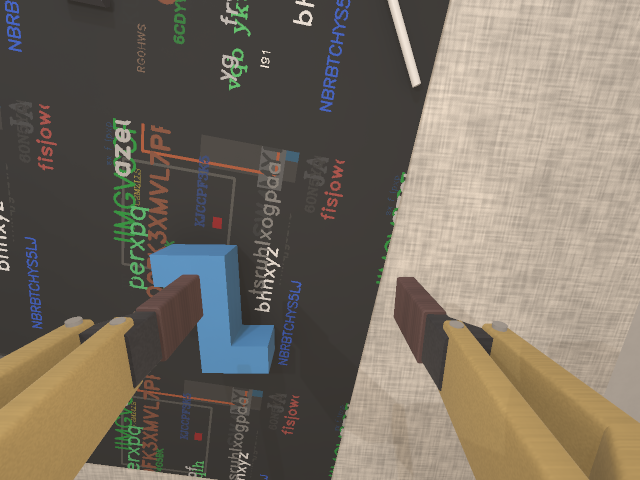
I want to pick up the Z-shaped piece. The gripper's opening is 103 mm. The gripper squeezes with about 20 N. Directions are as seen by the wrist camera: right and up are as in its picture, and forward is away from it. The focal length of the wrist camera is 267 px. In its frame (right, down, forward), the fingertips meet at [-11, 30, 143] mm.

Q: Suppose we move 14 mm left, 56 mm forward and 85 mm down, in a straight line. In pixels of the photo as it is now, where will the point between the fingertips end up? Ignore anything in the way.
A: [285, 395]

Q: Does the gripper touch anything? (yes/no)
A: no
